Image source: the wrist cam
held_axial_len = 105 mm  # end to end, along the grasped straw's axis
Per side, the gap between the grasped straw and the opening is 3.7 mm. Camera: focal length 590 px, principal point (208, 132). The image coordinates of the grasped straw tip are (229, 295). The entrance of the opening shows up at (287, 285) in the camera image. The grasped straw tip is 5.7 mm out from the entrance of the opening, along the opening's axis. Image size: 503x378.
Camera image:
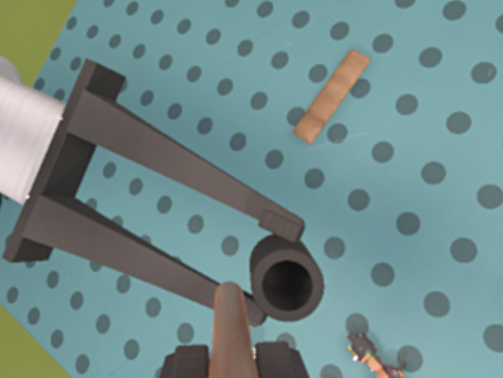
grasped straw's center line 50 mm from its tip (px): (231, 336)
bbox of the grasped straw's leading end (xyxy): [215, 281, 243, 310]
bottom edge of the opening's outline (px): (287, 311)
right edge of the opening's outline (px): (313, 285)
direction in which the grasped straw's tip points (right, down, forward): [0.03, 0.09, 1.00]
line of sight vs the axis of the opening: 14°
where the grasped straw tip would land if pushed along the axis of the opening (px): (229, 291)
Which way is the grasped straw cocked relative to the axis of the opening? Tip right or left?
left
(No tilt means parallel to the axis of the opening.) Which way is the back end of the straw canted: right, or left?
It's canted right.
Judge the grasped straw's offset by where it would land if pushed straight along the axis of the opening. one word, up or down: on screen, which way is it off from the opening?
down
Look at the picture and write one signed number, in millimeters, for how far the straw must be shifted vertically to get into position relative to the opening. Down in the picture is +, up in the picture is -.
-1.9 mm
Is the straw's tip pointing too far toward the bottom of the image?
Yes
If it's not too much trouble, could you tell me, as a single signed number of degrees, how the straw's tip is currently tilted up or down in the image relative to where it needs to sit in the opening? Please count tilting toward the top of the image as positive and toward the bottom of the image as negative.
-4°
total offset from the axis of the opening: 18.6 mm
